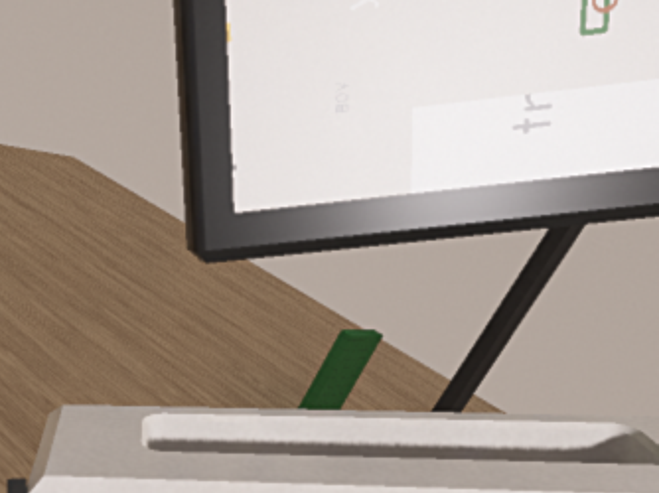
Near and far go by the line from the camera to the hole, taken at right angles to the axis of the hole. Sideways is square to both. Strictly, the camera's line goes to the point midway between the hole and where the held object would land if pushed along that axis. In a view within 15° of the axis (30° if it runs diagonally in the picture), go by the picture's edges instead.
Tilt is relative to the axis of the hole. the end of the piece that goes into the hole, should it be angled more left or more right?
left

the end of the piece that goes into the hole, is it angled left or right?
right

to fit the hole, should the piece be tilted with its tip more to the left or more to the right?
left

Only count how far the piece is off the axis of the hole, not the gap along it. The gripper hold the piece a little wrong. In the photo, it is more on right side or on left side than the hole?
Right side

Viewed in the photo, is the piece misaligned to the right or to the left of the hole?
Right

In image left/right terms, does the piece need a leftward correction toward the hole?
Yes

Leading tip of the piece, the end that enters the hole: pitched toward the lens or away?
Toward the lens

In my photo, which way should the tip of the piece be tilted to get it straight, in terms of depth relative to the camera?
Away from the camera
